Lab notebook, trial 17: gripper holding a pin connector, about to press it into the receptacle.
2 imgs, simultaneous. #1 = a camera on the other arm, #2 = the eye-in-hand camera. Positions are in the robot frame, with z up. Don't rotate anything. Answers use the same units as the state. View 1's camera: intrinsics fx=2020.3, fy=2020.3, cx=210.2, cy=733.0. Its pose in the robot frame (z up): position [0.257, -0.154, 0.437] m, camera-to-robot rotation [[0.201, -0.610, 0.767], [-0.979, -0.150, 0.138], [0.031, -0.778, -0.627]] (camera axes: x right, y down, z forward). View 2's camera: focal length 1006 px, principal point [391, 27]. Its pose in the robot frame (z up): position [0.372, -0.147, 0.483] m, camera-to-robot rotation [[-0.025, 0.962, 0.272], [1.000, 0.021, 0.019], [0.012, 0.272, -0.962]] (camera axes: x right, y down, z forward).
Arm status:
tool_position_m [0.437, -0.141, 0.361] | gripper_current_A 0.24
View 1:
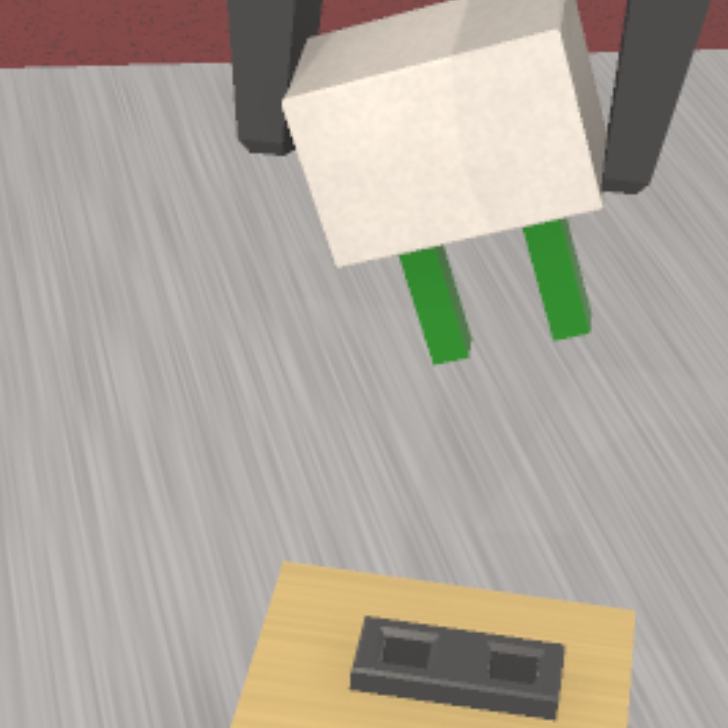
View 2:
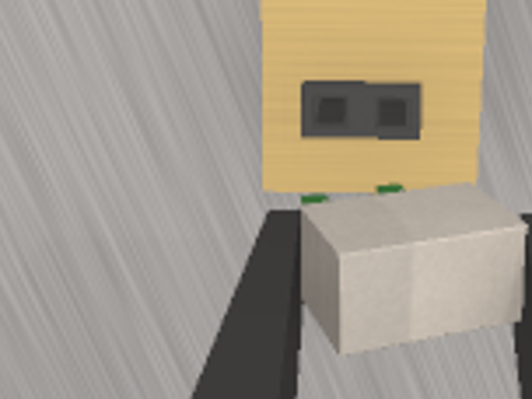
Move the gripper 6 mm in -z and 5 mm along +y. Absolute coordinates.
[0.437, -0.136, 0.355]
